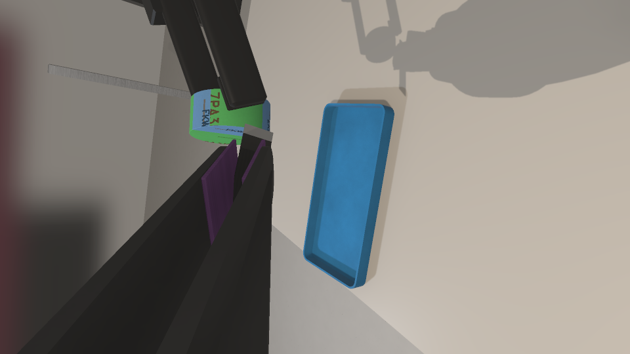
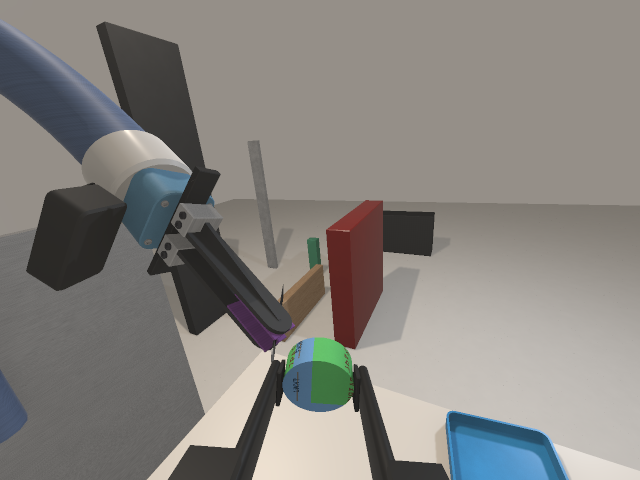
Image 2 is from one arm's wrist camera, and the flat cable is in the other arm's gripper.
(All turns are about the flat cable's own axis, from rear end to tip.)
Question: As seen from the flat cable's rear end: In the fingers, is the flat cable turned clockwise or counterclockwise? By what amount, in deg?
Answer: 29.8° clockwise

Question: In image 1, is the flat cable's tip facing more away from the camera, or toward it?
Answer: away

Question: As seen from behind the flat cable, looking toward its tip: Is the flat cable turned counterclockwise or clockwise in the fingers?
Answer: clockwise

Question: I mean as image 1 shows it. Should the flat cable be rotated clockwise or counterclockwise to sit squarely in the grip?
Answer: counterclockwise

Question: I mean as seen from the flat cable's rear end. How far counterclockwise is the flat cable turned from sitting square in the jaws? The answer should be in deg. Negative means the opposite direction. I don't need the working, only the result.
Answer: -29.8

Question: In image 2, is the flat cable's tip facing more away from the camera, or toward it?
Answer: toward
